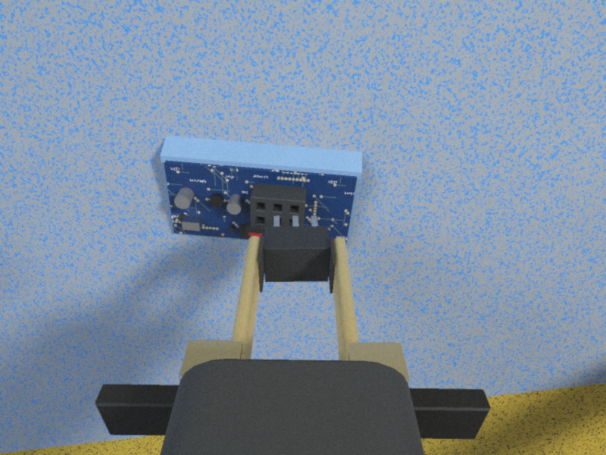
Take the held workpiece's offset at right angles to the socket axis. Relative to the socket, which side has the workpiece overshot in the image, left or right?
Right
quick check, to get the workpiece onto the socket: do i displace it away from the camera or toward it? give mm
away from the camera, 7.0 mm
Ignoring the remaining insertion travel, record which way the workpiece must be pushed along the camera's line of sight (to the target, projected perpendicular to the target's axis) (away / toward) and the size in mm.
Away, 7.0 mm
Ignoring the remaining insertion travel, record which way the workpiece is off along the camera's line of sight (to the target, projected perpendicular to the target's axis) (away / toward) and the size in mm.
Toward, 7.0 mm
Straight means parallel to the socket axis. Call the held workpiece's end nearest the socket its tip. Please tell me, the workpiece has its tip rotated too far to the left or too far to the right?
Too far to the left.
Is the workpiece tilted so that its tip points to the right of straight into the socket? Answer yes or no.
no
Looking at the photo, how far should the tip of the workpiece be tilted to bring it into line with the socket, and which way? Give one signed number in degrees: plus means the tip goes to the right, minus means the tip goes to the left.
5°
